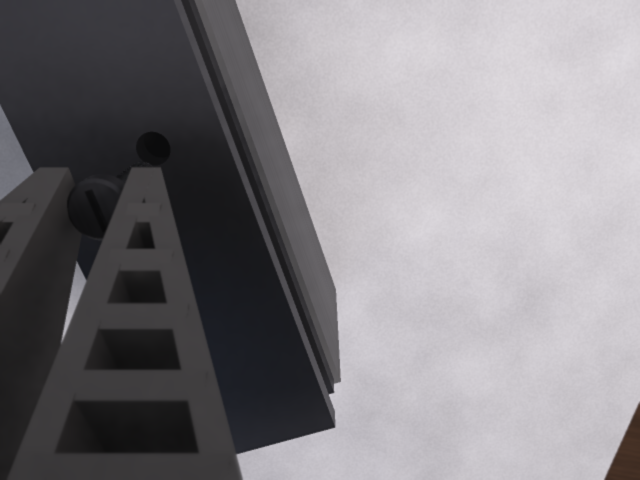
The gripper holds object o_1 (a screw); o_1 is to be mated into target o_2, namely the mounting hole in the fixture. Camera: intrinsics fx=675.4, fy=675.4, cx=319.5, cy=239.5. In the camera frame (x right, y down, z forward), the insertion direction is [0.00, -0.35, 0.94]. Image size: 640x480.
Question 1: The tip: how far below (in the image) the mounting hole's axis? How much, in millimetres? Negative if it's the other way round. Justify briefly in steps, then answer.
Tip at (143, 174), mounting hole at (153, 148)
Gap along the axis ≈ 8.1 mm
Pushed straight in, it lands at (153, 163)
Its miss has a component of 14.8 px toward the bottom of the picture
Scale that way ≈ 5.25 px/mm
Offset = 14.8 / 5.25 = 2.8 mm
Final answer: 2.8
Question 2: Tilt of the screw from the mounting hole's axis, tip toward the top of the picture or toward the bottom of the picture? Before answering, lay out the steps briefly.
Tip at (143, 174)
20 mm back along its center line: (103, 206)
If it were straight, that would be at (110, 209)
The difference has a component of 3.7 px toward the top of the picture
At about 6.43 px/mm, that's 3.7 / 6.43 = 0.6 mm
Its rear end leans asin(0.6 / 20) = 2° that way, so its tip points toward the bottom of the picture
Final answer: down
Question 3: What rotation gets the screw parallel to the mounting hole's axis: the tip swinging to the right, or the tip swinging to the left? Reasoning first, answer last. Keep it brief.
Tip at (143, 174)
20 mm back along its center line: (103, 206)
If it were straight, that would be at (110, 209)
The difference has a component of 6.7 px to the left
At about 6.7 px/mm, that's 6.7 / 6.7 = 1.0 mm
Its rear end leans asin(1.0 / 20) = 3° that way, so its tip points to the right
Final answer: left
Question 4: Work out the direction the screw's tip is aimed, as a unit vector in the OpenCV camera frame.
[0.05, -0.33, 0.94]
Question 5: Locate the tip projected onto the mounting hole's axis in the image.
(142, 159)
